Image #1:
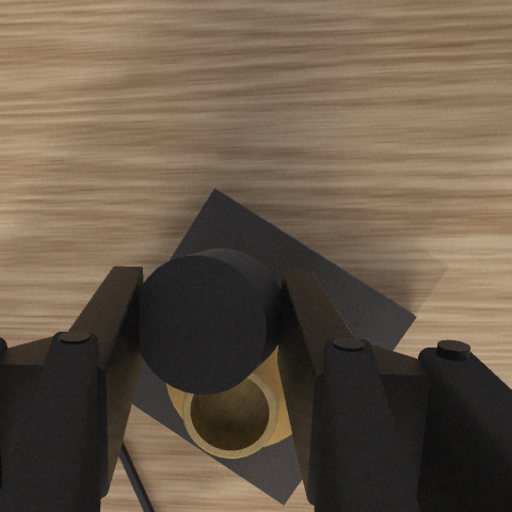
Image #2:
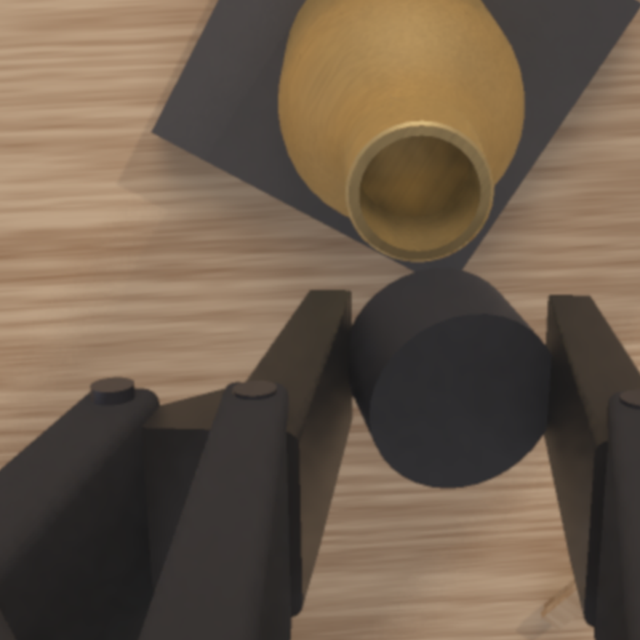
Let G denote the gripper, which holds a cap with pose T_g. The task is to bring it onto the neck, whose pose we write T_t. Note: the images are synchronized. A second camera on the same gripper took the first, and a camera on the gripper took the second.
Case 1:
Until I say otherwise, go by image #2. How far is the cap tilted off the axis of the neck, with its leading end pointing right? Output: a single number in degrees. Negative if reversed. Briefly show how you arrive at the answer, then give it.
Leading end at x=431, y=350
10 mm back along its center line: x=450, y=379
If it were straight, that would be at x=436, y=383
The difference has a component of 13.6 px right
At about 6.64 px/mm, that's 13.6 / 6.64 = 2.0 mm
Its rear end leans asin(2.0 / 10) = 12° that way, so its leading end points left
Answer: -12
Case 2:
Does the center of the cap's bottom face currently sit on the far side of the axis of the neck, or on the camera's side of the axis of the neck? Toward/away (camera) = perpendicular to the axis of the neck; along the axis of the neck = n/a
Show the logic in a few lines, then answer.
Image #2: leading end at x=431, y=350, neck at x=420, y=194
Image #1: leading end at x=223, y=311, neck at x=229, y=412
Let g be the gap along the axis, d the offset away from image #2's camera, and s the offset to the right in image #2
s ≈ -2.8 mm
In image #2 it looks 24.5 mm out along the axis: 0.36 g + 0.93 d + 0.02 s = 24.5
In image #1 it looks -20.7 mm out along the axis: 0.28 g - 0.86 d + 0.42 s = -20.7
Solving: g = 5.2 mm, d = 24.4 mm
Answer: far side
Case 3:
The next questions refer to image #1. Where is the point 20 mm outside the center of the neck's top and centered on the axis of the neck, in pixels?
x=221, y=438
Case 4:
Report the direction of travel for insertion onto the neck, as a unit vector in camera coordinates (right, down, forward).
[0.15, -0.10, 0.98]
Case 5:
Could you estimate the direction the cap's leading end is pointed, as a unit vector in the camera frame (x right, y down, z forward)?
[0.35, -0.13, 0.93]
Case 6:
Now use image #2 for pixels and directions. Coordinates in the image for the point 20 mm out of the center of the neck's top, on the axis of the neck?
x=430, y=246
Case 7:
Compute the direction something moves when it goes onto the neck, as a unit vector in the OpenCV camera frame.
[-0.06, -0.46, 0.89]
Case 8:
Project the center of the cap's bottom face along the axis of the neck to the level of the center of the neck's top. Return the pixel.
x=428, y=335
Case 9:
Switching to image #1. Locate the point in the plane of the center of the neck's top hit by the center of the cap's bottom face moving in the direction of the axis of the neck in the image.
x=225, y=308
